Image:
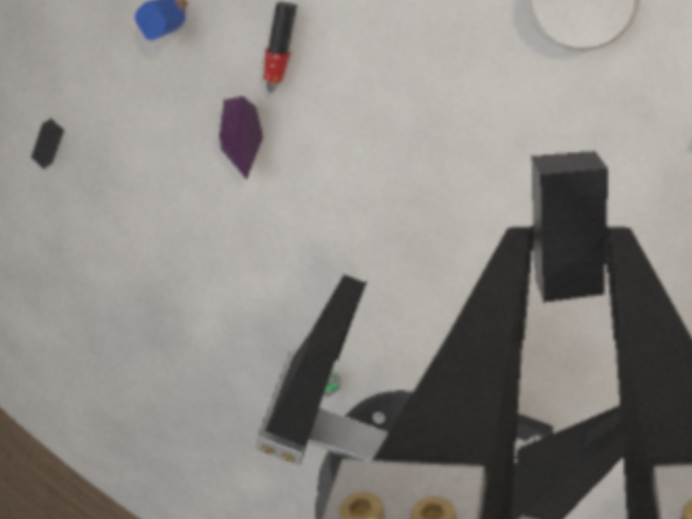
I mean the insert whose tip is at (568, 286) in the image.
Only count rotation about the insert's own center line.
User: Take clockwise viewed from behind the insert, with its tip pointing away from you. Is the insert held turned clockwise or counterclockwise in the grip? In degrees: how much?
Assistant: 13 deg counterclockwise
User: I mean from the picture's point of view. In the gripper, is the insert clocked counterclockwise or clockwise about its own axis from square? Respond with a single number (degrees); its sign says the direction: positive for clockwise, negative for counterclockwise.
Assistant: -13
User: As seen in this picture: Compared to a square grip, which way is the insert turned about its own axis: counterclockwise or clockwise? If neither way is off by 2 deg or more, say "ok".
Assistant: counterclockwise
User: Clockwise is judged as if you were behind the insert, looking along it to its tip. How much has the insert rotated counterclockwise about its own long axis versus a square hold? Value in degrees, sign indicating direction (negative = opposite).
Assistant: 13
